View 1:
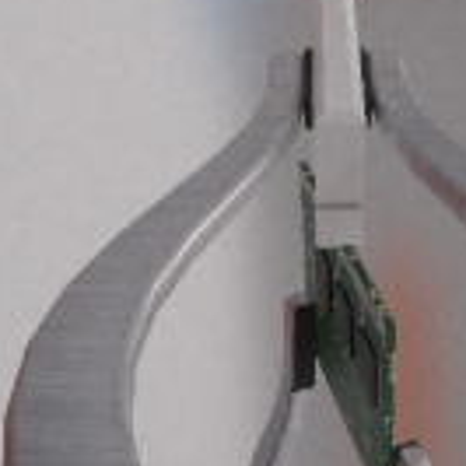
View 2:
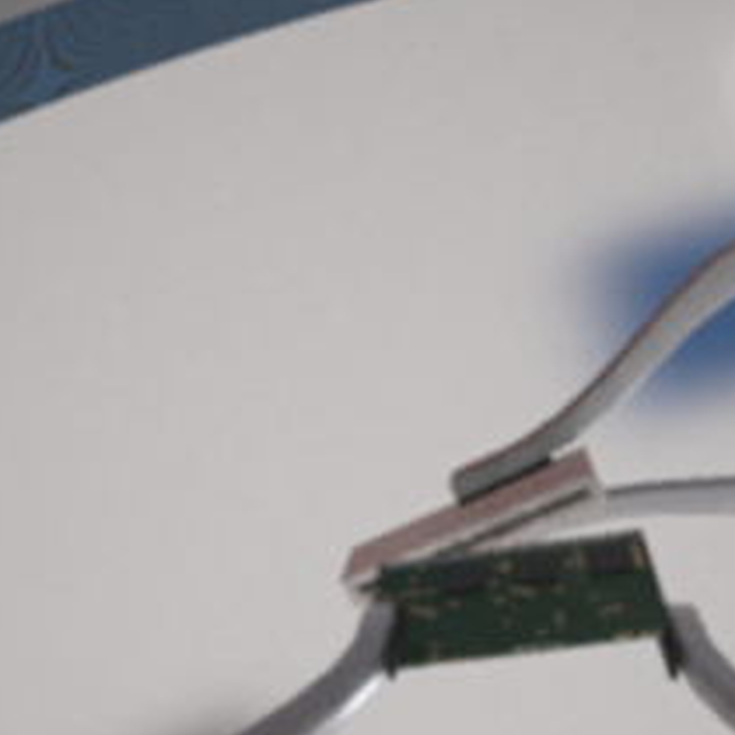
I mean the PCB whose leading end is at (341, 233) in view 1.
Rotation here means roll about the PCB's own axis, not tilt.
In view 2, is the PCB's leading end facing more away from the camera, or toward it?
Away
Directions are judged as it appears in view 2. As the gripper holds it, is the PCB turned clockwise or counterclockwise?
Counterclockwise
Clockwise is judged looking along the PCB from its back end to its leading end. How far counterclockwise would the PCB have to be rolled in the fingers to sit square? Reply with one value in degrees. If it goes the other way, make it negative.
-8.1
